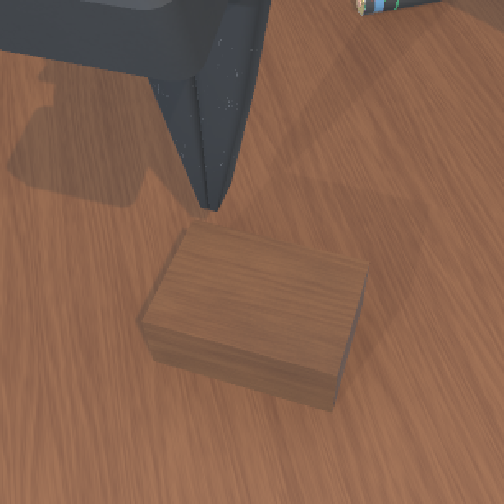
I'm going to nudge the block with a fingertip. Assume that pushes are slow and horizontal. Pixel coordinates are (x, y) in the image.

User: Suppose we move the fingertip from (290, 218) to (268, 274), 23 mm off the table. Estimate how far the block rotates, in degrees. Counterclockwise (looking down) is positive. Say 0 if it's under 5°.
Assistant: 0

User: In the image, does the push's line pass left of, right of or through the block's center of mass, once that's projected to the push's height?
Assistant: Through it

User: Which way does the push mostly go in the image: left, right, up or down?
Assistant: down
